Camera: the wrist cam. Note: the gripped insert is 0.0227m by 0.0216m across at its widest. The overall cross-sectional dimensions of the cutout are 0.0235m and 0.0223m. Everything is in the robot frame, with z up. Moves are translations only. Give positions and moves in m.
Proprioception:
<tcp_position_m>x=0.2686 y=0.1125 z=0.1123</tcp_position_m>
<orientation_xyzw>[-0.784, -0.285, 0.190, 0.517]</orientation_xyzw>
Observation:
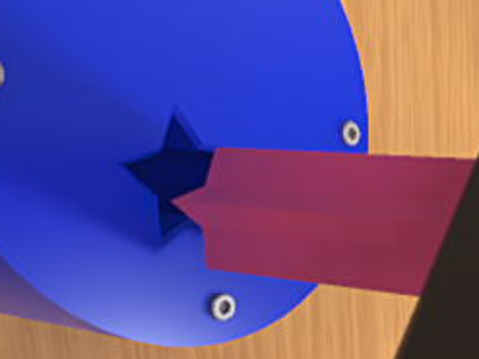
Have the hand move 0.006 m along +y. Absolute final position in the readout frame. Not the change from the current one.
x=0.2686 y=0.1185 z=0.1123
